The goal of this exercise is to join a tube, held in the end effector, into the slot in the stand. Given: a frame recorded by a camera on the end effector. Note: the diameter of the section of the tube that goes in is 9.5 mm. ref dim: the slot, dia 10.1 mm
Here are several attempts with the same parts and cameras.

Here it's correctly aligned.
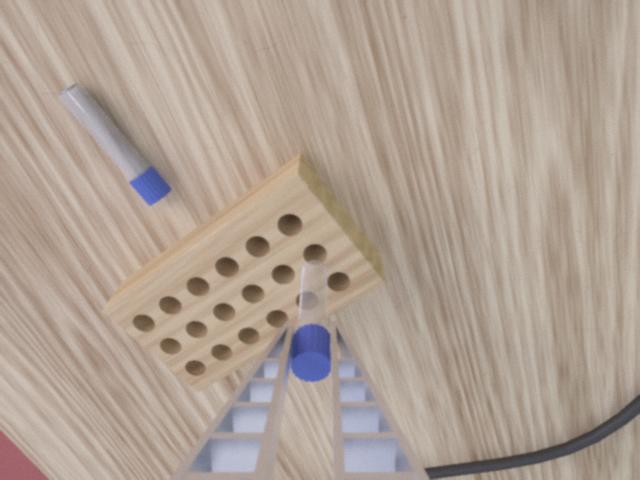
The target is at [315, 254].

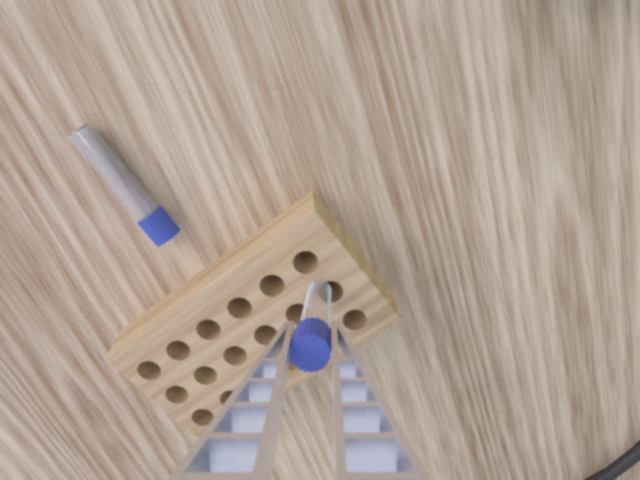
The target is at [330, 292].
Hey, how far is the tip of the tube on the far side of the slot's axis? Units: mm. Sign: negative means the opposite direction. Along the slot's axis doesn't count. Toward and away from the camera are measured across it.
-2.3

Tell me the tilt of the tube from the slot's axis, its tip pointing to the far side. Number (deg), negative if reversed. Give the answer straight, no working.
10

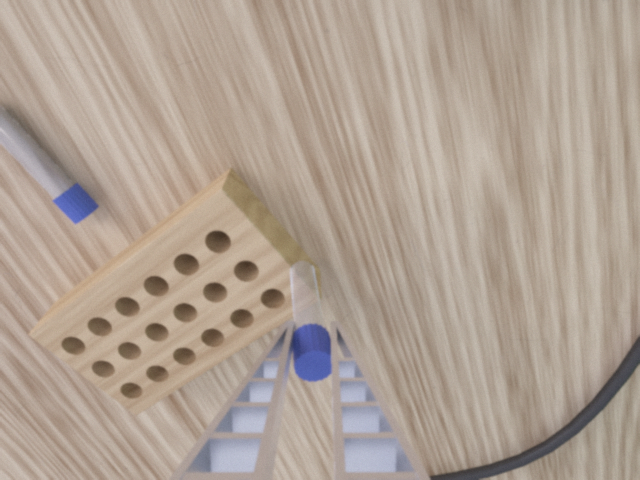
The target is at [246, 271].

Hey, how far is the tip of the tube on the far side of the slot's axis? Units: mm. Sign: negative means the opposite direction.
-6.3

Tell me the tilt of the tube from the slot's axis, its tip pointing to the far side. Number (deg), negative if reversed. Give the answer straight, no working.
0

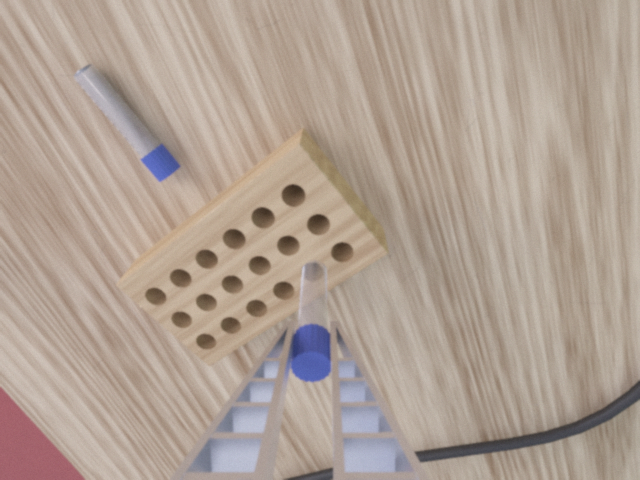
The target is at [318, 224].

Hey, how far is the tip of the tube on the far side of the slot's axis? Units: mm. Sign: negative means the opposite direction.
8.4

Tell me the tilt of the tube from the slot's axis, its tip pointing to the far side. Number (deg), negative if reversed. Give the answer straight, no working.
-1

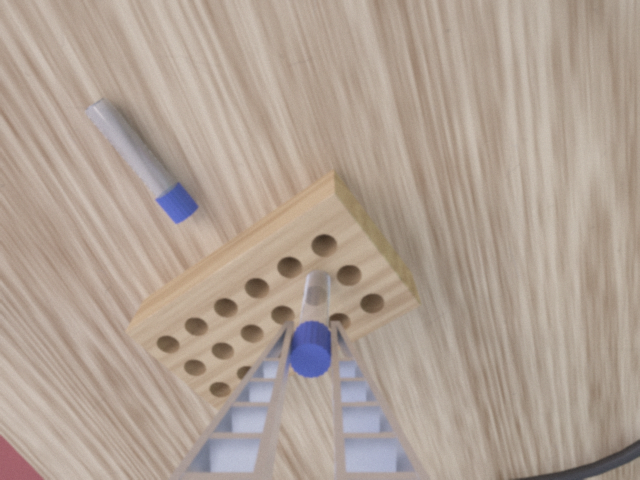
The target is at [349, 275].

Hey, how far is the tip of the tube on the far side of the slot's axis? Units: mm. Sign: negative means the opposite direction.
0.3

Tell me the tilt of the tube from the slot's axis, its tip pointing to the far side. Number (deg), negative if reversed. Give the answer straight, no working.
7

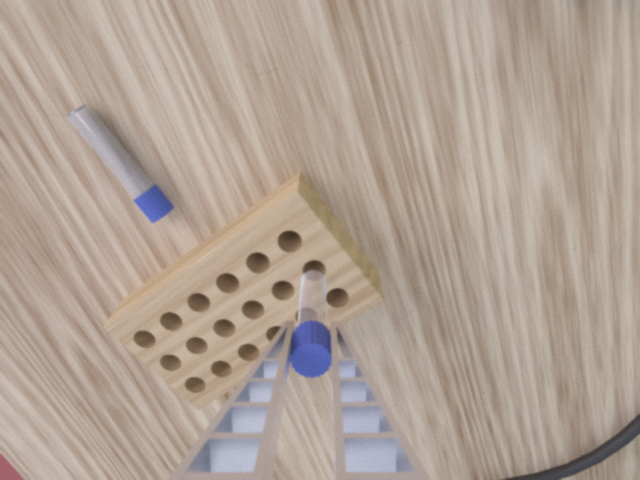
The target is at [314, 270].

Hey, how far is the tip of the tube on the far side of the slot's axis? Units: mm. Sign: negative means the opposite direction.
-2.3

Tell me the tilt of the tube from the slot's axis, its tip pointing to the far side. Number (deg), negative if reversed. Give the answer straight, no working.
5

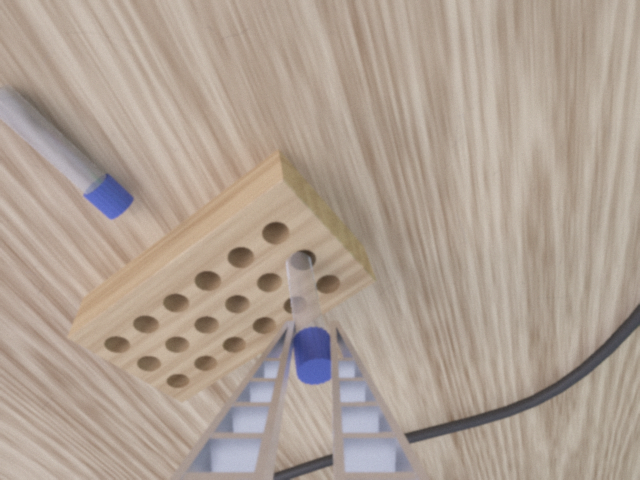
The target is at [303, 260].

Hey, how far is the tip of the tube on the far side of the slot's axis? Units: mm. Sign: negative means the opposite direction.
-0.3

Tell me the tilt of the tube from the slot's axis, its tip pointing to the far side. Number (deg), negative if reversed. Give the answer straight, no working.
0

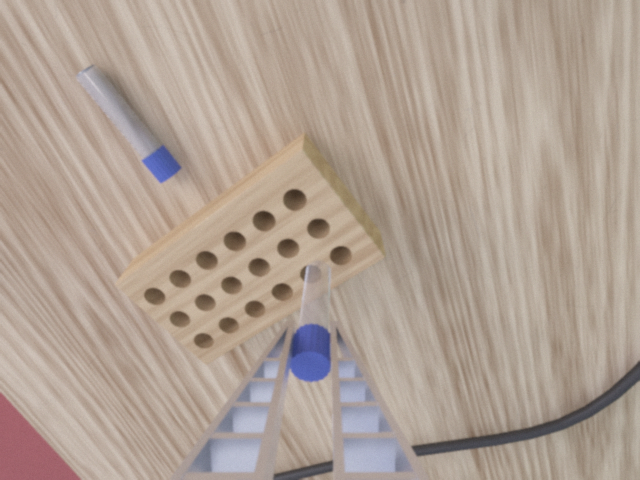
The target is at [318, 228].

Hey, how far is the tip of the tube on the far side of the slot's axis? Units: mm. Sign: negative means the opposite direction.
4.9

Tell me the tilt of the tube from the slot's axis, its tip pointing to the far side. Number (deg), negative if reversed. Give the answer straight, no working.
0
